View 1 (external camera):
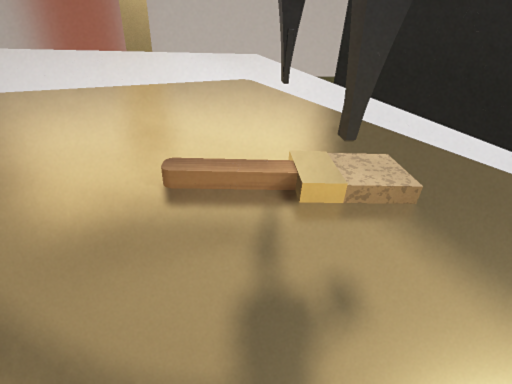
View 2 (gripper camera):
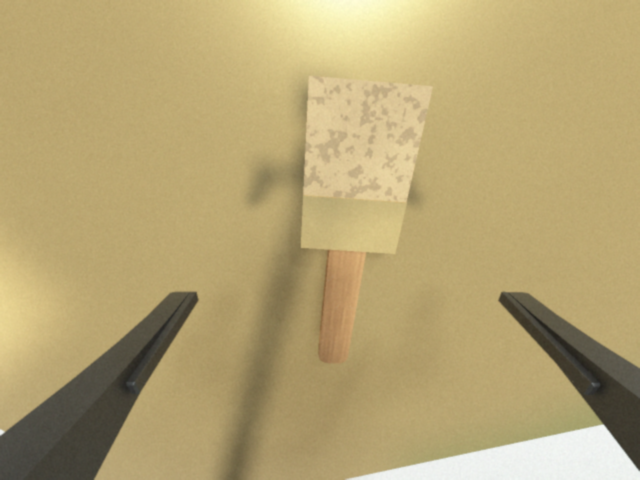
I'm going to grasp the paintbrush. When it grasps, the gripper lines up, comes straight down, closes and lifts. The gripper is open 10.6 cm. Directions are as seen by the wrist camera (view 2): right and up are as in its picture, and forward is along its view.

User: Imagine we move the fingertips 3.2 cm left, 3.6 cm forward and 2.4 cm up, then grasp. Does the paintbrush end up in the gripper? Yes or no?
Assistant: No

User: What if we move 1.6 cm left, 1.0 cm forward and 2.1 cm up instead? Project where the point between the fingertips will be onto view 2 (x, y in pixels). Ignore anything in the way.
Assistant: [305, 237]

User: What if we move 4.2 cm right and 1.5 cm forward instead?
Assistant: [445, 287]

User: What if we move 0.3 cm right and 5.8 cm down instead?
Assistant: [356, 459]

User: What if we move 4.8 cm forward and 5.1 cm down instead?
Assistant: [338, 371]

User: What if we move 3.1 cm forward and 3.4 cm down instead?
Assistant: [341, 353]

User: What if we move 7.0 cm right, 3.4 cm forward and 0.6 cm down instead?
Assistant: [486, 293]

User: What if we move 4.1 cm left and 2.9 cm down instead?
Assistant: [232, 378]
